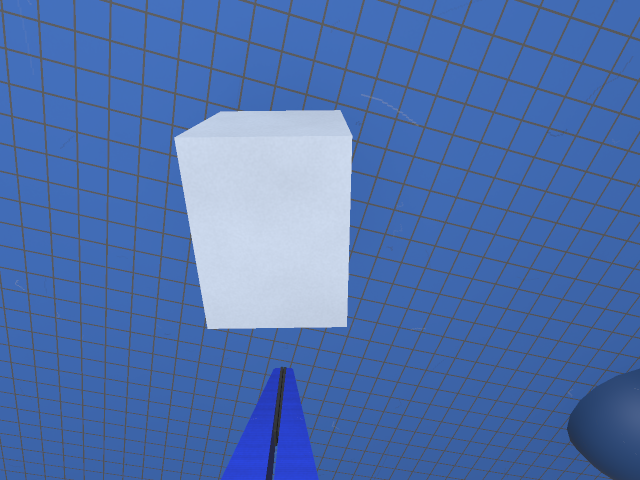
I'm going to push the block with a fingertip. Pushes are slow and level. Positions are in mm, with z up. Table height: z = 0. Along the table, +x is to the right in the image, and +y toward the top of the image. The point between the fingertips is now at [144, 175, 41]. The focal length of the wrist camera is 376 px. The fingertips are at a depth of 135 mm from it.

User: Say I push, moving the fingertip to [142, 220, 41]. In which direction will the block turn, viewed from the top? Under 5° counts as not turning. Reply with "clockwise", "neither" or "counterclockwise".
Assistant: neither
